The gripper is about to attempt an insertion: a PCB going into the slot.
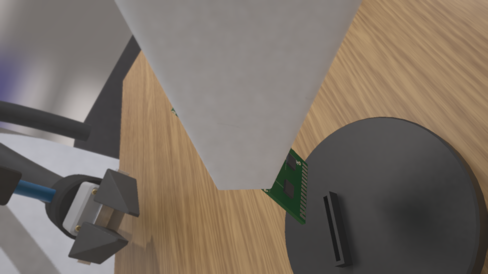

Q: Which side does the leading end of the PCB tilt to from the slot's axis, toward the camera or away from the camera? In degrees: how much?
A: Toward, 1°
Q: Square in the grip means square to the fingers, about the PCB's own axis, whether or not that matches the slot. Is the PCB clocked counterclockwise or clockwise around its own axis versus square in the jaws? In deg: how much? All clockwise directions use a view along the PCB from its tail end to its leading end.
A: Clockwise, 1°
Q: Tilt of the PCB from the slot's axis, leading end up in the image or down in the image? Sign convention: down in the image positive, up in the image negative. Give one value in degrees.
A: 20
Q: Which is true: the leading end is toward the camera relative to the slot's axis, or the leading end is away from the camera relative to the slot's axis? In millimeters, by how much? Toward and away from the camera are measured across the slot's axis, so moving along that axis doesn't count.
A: Toward, 6.4 mm
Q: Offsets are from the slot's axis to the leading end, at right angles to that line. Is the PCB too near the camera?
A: Yes
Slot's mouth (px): [331, 226]
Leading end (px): [305, 192]
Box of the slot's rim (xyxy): [323, 195, 340, 261]
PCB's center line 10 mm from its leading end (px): [291, 179]
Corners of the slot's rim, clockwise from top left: [323, 197], [326, 195], [340, 260], [336, 261]
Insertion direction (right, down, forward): [0.78, 0.30, 0.55]
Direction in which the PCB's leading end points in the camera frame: [0.65, 0.61, 0.45]
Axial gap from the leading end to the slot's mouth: 28.5 mm
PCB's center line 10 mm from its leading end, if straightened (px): [288, 187]
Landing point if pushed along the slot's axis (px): [347, 206]
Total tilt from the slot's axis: 20°
